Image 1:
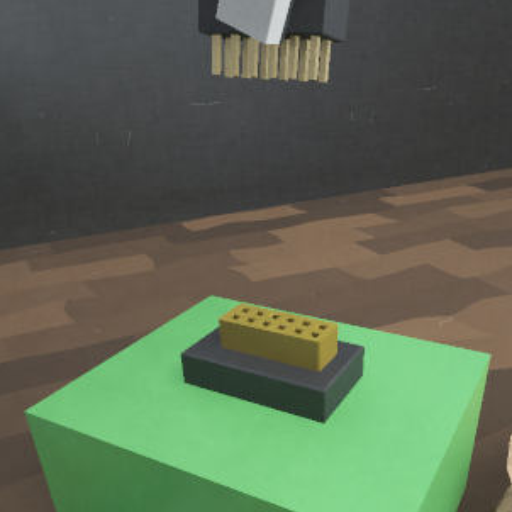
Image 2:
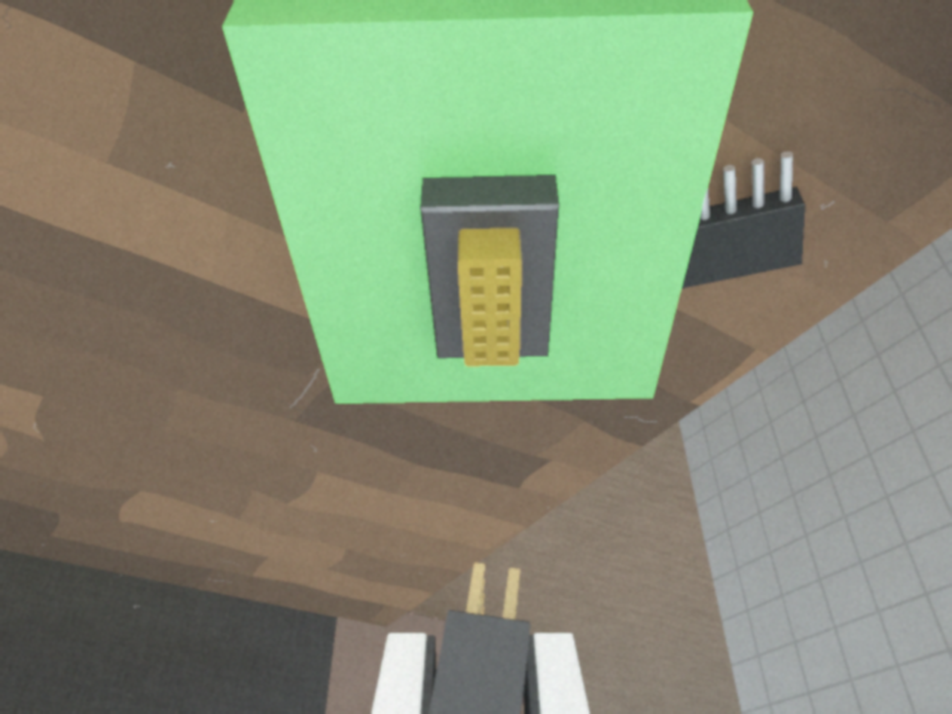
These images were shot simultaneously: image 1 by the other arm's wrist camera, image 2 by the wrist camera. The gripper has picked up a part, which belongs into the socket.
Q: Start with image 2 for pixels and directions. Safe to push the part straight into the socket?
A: No. Tilt the part's back end 9° right, pivoting on its leading end. Then guide it straight in.
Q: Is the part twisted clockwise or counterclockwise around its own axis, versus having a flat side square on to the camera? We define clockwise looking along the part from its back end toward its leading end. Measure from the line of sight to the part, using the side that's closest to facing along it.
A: Counterclockwise
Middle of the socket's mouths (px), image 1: (277, 321)
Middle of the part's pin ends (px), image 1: (268, 78)
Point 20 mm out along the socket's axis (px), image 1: (275, 253)
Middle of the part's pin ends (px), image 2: (495, 603)
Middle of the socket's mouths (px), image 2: (490, 317)
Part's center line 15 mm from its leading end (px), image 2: (481, 704)
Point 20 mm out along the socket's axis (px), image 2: (492, 392)
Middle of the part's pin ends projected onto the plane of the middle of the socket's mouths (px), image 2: (490, 318)
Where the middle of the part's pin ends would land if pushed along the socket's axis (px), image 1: (276, 321)
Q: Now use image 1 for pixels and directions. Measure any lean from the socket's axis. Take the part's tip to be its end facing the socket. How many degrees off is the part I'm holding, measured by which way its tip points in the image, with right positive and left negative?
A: -6°
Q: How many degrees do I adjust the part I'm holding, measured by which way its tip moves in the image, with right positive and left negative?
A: 6°
